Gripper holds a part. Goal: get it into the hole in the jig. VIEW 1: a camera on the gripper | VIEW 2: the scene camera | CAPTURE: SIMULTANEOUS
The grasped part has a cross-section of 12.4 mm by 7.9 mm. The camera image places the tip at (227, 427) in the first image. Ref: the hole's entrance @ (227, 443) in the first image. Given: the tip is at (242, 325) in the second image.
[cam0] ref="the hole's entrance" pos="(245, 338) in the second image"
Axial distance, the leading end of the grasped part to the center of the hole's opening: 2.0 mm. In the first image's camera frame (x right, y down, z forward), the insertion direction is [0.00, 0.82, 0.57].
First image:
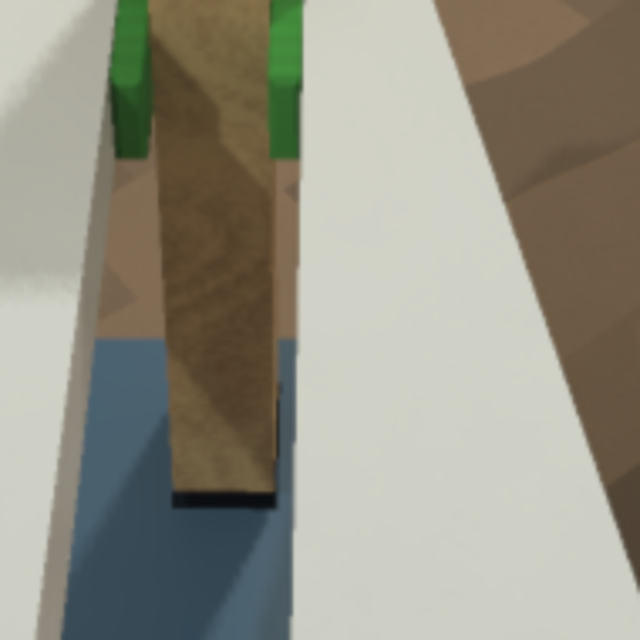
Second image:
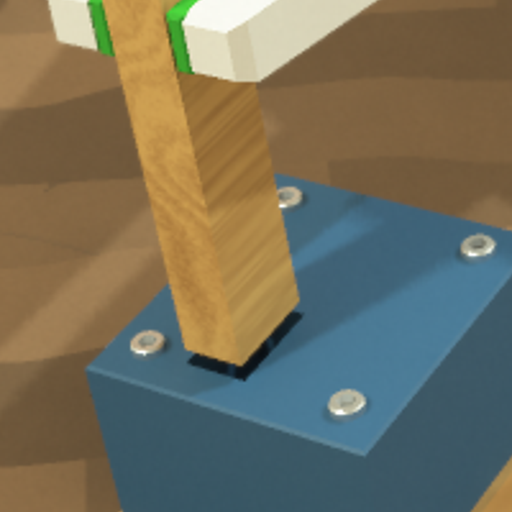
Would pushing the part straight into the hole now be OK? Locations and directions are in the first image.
Yes. It's lined up and straight, so guide it straight in.
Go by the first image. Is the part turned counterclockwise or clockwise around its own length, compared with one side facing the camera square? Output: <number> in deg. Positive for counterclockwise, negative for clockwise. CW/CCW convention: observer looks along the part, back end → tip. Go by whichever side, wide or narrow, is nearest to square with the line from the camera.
-4
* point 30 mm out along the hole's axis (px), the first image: (217, 172)
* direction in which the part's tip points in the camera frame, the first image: [-0.01, 0.82, 0.57]
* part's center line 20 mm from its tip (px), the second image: (212, 185)
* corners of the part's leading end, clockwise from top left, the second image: (244, 286), (299, 301), (241, 366), (185, 349)
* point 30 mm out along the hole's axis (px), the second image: (200, 126)
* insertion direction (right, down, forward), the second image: [0.15, 0.85, 0.51]
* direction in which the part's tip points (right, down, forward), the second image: [0.16, 0.85, 0.51]
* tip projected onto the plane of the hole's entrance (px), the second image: (245, 338)
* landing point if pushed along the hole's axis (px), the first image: (227, 443)
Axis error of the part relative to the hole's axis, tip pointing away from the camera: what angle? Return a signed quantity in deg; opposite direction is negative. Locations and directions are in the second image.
0
